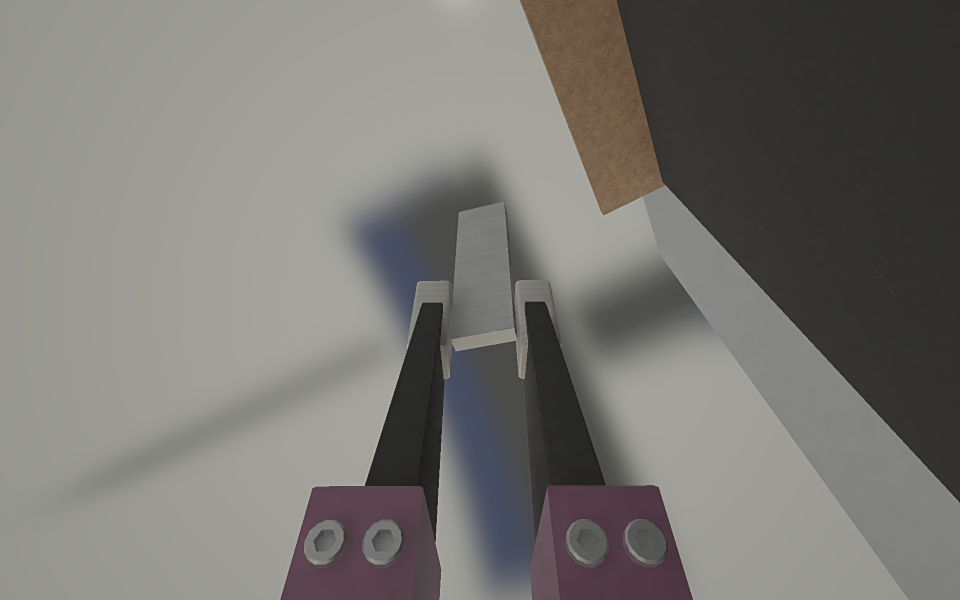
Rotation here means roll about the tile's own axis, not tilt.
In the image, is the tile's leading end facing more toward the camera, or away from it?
away

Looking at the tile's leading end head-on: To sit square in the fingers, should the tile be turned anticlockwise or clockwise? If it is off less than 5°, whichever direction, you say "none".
anticlockwise

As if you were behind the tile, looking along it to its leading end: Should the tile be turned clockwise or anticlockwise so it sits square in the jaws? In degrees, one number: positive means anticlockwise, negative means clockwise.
-15

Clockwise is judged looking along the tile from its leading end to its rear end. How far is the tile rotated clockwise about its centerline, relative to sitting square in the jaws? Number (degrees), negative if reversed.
+15
